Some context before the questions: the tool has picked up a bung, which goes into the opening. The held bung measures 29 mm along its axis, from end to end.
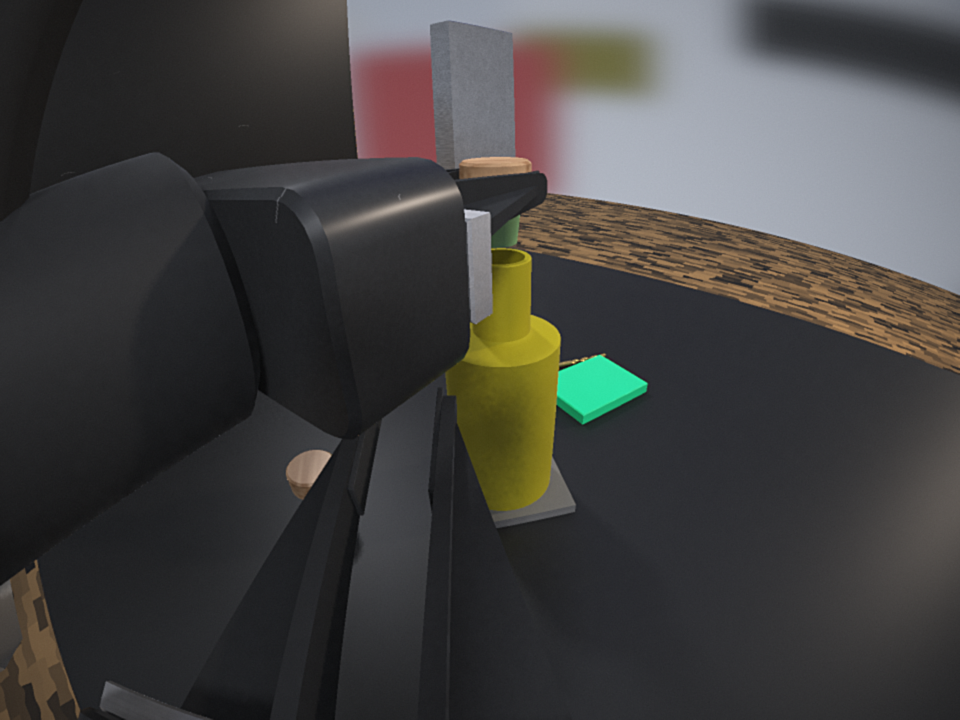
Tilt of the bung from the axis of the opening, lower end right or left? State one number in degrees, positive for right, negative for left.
0.0

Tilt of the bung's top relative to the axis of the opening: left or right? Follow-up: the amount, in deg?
0.0°

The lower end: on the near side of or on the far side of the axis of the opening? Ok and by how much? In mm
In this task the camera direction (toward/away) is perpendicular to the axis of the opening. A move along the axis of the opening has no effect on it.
Near side, 2 mm

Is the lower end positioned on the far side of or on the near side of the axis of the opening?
Near side

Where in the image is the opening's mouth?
(500, 256)

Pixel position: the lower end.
(497, 242)

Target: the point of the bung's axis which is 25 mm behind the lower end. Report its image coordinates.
(495, 171)

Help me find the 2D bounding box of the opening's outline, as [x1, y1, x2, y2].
[475, 249, 525, 264]

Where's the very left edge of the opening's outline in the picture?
(475, 257)

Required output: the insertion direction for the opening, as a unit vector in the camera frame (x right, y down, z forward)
[0.03, 0.86, 0.51]

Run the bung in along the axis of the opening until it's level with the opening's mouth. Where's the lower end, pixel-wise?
(497, 258)

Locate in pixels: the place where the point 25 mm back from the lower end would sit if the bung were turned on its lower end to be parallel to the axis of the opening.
(495, 171)
